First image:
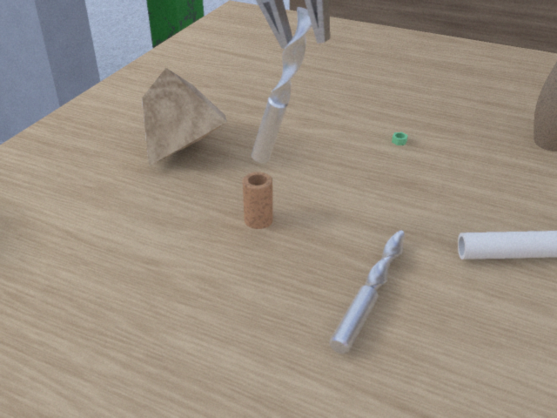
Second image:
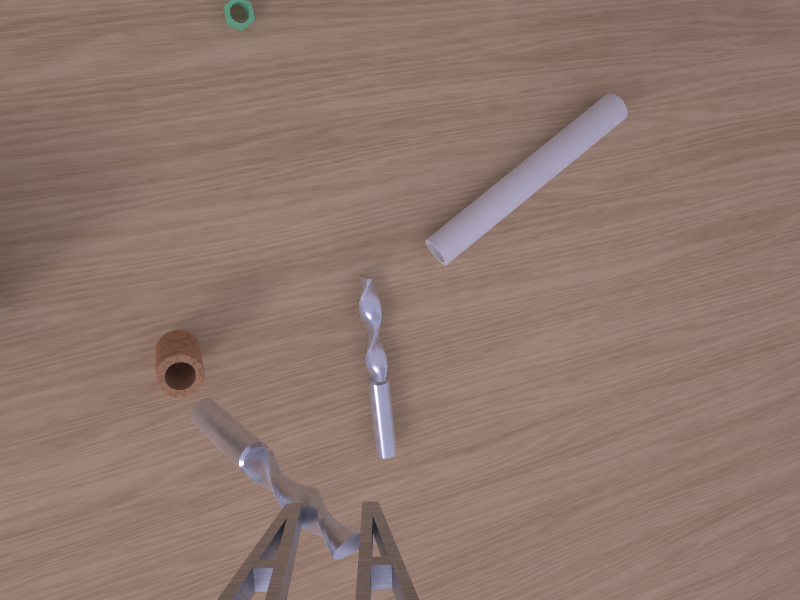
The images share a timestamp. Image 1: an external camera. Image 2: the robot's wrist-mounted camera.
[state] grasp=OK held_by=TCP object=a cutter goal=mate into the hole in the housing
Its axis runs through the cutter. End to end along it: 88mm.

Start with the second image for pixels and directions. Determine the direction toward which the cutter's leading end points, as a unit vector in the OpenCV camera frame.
[-0.63, -0.22, 0.75]

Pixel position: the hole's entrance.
(180,376)

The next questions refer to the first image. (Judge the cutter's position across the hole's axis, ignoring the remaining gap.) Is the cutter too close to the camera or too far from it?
Too close

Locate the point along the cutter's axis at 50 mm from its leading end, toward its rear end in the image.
(284,82)

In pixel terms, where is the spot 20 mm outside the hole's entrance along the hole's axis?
(256,149)

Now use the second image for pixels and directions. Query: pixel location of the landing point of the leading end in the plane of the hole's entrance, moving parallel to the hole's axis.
(199,388)

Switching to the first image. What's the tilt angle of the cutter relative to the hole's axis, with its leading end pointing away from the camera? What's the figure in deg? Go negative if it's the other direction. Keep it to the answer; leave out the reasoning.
+11

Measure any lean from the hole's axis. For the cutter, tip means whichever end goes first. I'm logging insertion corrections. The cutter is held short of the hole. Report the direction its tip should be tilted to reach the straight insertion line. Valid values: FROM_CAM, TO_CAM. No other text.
TO_CAM

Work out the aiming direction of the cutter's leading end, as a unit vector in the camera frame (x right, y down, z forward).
[-0.25, 0.65, 0.72]

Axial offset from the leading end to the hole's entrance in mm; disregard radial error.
20.0 mm

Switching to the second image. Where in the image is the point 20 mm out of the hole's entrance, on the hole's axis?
(182,398)

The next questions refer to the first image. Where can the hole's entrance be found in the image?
(257,179)

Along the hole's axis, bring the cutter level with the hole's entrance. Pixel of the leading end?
(260,188)

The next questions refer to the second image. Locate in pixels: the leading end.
(203,411)

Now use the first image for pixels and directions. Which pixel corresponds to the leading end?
(259,157)

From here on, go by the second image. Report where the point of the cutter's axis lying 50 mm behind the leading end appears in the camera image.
(273,475)
